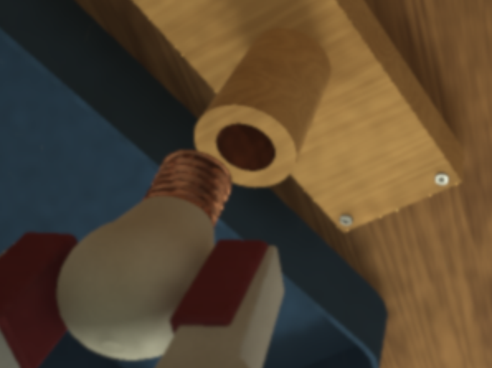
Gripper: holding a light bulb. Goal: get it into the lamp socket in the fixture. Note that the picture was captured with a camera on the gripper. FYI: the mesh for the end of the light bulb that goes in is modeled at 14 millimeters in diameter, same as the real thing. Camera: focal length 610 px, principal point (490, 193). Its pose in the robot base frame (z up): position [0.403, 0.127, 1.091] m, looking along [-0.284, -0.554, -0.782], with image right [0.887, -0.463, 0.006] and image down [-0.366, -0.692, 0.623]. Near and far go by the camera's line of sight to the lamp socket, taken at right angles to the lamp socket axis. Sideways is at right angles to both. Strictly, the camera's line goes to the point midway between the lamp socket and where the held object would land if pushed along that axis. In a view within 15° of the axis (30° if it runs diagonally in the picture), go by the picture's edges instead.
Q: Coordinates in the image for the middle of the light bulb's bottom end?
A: (199, 173)
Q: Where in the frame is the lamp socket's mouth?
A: (245, 148)
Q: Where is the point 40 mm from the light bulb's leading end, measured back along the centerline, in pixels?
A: (117, 338)
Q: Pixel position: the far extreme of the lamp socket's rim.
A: (234, 166)
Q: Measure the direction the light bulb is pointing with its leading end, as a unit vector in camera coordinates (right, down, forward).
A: [-0.01, -0.69, 0.72]
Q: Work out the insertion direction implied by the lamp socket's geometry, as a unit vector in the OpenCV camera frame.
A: [-0.01, -0.62, 0.78]
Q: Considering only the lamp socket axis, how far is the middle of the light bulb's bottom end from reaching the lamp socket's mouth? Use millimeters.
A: 27.7 mm
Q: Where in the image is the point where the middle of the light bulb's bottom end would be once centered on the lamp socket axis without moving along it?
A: (207, 218)
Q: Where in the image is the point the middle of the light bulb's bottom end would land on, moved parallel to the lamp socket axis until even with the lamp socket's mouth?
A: (240, 105)
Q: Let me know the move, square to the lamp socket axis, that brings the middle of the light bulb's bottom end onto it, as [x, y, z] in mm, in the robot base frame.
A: [-7.4, -10.2, 0.0]
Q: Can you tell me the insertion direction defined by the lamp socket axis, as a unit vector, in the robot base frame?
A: [0.00, 0.00, -1.00]
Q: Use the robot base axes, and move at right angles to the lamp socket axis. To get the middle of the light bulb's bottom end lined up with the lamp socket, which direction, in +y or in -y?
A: -y
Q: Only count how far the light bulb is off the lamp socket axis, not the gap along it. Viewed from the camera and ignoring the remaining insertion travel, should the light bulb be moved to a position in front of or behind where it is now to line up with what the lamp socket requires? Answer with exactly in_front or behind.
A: behind
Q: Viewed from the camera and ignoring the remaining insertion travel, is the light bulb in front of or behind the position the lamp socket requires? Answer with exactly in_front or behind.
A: in_front
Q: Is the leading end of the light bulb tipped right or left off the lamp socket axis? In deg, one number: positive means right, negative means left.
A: -4
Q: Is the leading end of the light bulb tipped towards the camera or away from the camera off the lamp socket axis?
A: towards
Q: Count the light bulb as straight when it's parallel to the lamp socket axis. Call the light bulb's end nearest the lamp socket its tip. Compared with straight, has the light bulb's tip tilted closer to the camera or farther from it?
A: Closer to the camera.
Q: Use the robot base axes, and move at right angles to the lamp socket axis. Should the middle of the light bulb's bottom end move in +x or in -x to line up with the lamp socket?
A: -x
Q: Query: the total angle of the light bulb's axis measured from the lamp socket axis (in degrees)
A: 5 deg
